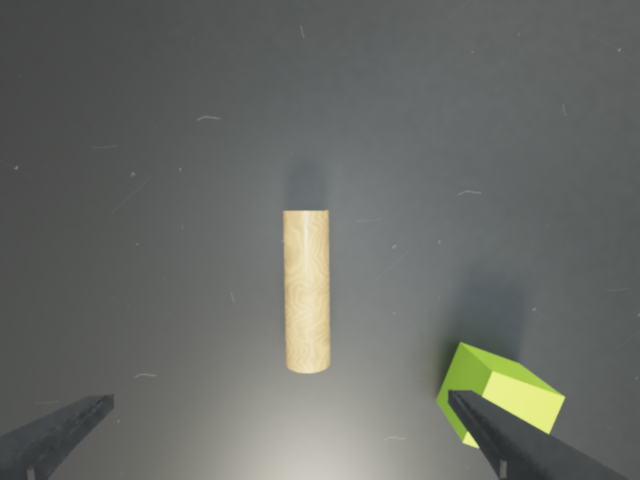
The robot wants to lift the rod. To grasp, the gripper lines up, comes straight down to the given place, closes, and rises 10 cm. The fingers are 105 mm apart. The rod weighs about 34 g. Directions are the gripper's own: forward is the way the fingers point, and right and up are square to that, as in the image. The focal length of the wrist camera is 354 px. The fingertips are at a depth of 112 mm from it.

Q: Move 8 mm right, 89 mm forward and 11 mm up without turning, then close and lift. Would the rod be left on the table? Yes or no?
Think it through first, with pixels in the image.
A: Open fingertips: [217, 297] and [403, 295]
Their height above the table: 33 mm
Way in: clear.
Between the pads: nothing. They close 5 mm short of it.
Answer: Yes
